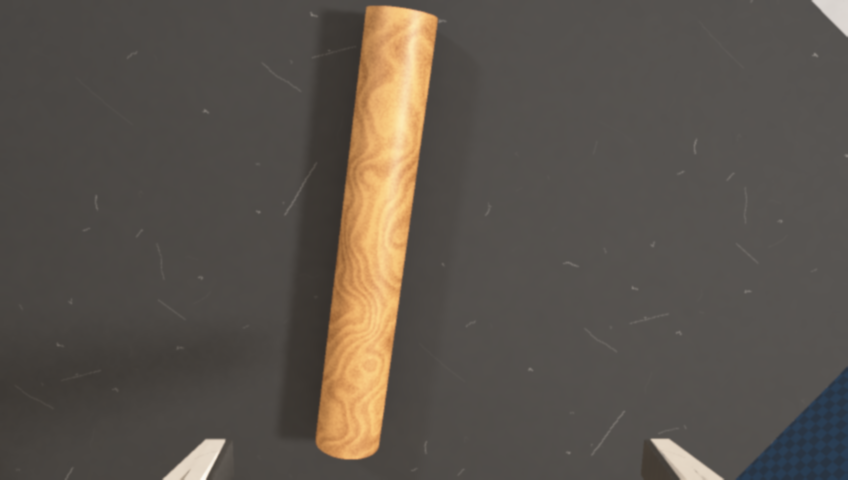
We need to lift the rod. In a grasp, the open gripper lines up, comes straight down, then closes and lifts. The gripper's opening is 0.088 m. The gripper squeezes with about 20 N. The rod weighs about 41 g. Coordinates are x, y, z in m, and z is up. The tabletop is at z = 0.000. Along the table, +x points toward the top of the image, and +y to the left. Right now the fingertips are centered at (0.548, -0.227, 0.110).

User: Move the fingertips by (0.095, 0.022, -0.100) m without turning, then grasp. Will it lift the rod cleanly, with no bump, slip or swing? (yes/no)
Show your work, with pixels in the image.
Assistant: Open fingertips: (225, 40) and (488, 46)
Their height above the table: 0.010 m
Way in: clear.
The fingers overlap it by 0.014 m from their tips.
Width at the pads: 0.024 m
Once gripped, the pads press on it head-on.
Weight: about 41 g
Center of mass: (373, 242), 0.068 m horizontally from the middle of where it's gripped
The pads can hold that.
Answer: yes

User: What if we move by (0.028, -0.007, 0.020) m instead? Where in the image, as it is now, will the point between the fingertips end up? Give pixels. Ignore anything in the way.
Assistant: (485, 371)
